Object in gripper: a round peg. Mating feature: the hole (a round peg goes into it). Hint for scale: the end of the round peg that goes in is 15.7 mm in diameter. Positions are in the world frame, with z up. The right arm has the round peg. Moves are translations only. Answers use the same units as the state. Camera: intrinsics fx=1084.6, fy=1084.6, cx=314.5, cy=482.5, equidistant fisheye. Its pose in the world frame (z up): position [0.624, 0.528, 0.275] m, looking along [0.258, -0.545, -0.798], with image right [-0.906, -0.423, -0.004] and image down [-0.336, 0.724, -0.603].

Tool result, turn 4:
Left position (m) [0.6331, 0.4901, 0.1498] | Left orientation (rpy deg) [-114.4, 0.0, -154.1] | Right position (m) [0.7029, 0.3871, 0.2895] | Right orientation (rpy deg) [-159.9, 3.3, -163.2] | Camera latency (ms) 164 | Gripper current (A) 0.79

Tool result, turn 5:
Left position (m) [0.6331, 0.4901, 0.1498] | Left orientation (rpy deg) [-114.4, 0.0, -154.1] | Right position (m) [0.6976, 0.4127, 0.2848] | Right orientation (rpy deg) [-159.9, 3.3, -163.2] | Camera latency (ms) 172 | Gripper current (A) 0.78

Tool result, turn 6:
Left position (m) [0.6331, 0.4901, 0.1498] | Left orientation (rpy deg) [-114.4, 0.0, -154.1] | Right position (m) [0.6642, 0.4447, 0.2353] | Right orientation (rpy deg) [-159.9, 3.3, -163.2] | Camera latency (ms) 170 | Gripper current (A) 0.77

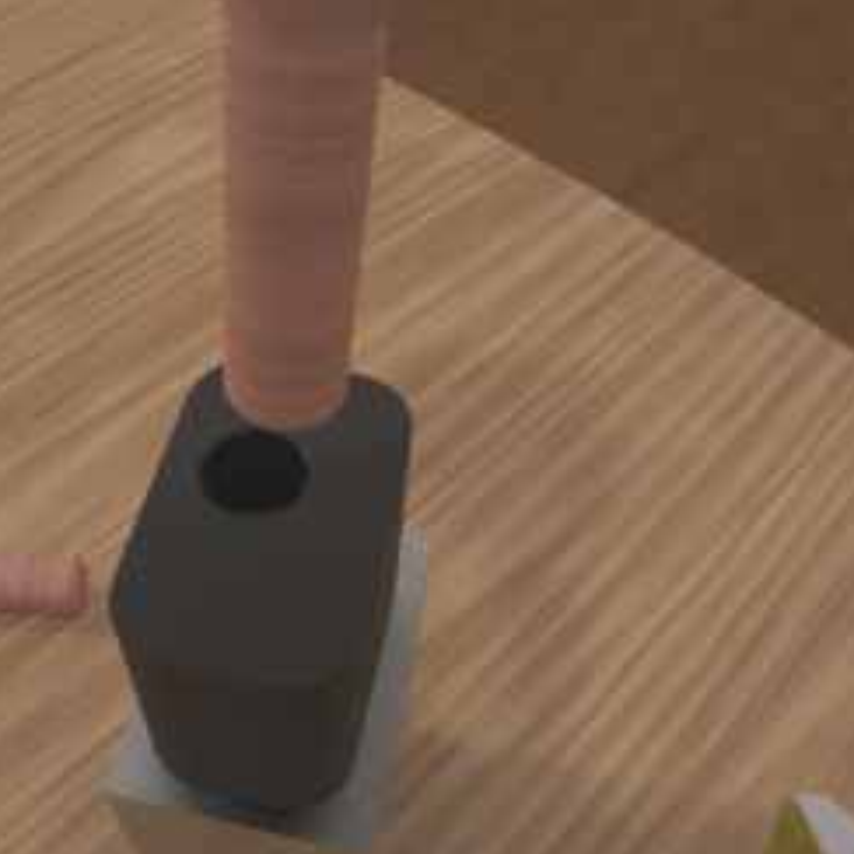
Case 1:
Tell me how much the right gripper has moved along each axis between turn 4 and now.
[-0.0387, 0.0576, -0.0542]

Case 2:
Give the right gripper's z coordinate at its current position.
0.2353 m
